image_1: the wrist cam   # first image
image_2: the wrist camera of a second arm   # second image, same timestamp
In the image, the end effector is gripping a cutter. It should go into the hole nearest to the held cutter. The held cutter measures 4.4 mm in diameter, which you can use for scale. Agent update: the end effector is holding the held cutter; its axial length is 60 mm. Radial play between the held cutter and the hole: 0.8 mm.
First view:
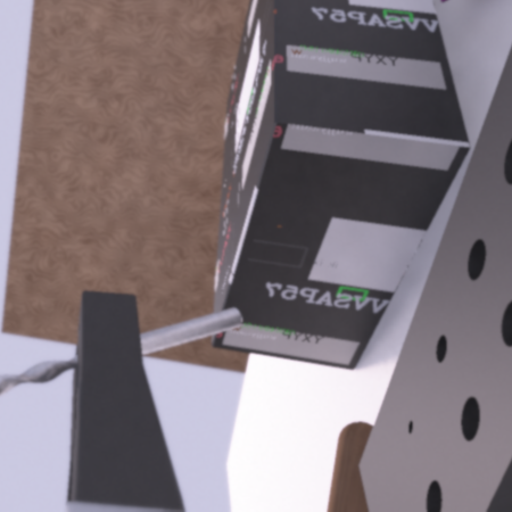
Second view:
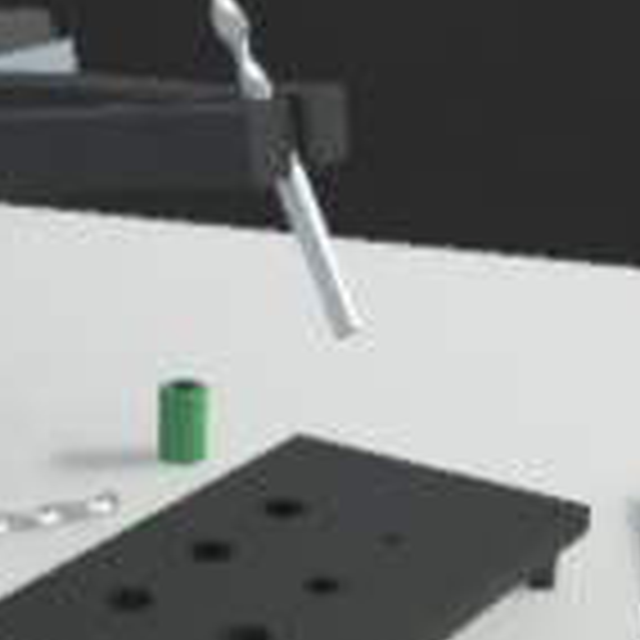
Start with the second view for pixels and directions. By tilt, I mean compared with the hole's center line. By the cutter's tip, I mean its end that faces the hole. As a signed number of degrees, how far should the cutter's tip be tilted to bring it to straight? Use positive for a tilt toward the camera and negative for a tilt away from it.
-23°

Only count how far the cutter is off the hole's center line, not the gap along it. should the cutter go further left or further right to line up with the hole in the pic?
further left

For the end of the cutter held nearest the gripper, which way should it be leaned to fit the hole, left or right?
right

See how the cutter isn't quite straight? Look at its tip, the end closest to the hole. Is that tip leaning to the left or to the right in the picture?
Right
